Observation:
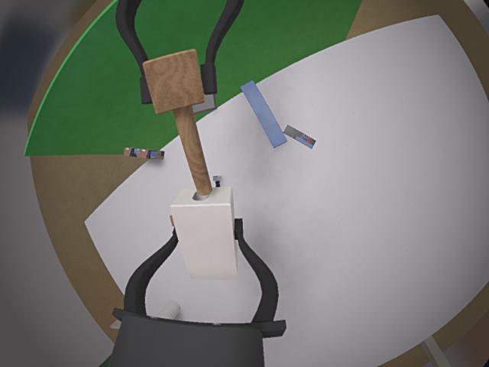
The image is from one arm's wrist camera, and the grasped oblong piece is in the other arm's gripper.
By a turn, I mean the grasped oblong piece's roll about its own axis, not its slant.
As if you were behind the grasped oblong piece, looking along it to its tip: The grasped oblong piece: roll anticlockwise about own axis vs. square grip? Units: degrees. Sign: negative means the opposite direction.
16
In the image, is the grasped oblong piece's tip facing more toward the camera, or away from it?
Away
